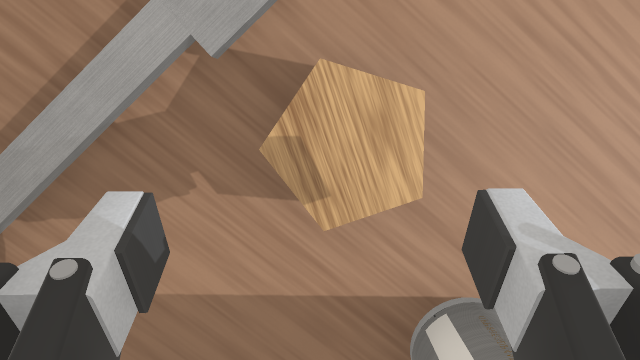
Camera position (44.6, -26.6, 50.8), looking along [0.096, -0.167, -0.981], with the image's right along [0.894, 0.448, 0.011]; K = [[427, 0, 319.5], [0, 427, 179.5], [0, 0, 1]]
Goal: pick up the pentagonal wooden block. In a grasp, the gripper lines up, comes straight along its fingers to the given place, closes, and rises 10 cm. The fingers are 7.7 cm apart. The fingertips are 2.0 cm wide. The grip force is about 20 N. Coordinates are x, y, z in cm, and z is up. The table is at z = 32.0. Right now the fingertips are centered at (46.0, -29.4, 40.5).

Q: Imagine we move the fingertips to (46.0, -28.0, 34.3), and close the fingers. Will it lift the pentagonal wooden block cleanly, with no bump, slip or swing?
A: Yes

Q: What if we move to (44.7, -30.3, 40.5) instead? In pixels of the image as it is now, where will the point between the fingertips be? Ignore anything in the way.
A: (254, 230)

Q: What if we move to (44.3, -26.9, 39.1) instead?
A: (299, 101)

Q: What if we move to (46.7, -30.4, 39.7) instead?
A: (322, 253)

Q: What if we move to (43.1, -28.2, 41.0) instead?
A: (225, 129)

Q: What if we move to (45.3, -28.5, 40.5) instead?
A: (308, 177)

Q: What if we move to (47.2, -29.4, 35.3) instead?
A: (345, 195)

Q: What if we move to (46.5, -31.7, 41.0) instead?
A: (293, 315)

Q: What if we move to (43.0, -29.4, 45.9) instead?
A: (97, 246)
